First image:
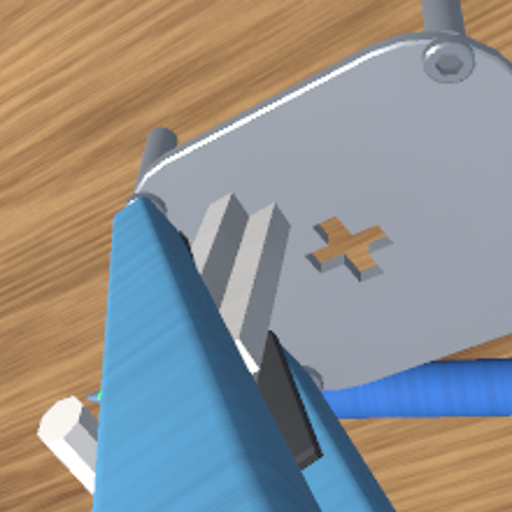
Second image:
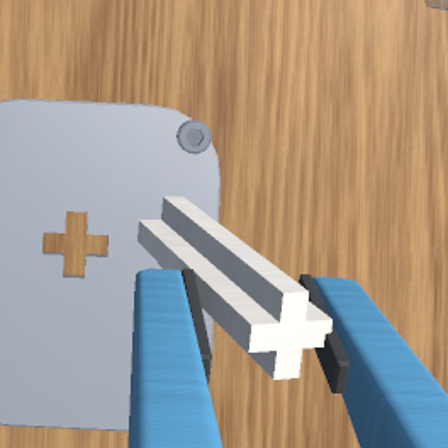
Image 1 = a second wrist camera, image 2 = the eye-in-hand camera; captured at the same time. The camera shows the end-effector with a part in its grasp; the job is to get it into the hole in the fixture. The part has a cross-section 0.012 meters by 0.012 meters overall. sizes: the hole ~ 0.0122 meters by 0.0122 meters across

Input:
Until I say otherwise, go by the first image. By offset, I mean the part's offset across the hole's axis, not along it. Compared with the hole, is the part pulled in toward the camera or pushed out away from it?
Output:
Pulled in
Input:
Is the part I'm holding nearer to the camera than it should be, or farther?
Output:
It's nearer than it should be.
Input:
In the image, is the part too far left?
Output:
Yes
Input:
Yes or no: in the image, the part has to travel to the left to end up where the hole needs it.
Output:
No
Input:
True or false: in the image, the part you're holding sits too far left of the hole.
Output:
True
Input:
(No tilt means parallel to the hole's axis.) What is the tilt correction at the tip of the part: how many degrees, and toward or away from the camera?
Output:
19° toward the camera
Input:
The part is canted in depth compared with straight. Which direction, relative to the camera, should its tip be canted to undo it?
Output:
Toward the camera
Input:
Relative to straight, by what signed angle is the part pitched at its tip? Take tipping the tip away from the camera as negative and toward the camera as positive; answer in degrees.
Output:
-19°
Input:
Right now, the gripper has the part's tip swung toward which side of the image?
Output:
Right
